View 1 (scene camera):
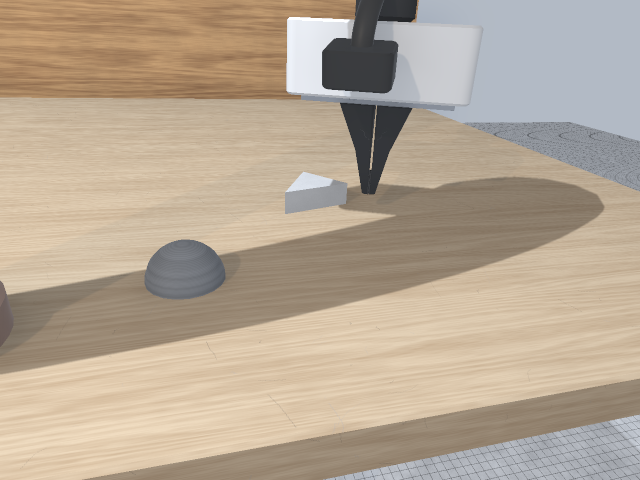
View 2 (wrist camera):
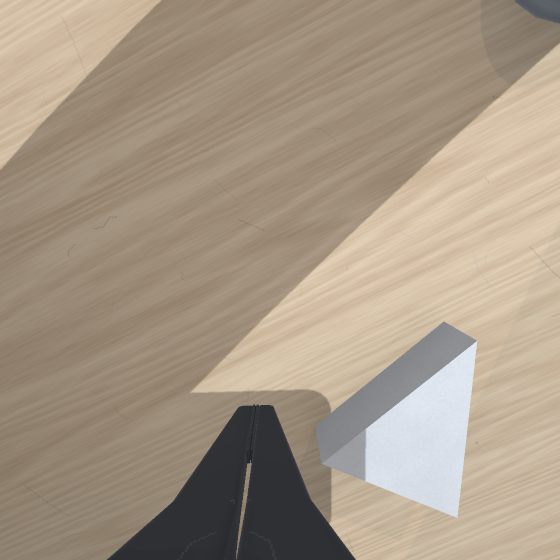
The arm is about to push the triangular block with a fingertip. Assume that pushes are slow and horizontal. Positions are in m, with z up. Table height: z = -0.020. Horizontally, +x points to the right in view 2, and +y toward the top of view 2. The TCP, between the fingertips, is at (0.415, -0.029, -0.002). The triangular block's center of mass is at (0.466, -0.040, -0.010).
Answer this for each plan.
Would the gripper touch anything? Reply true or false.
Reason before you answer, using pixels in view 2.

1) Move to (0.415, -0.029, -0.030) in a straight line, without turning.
Path of the gripper's tip: (256, 410) to (261, 370)
Height above the table: 0.018 m to -0.010 m
After 0.019 m, a finger hits the table at (260, 376).
Answer: true
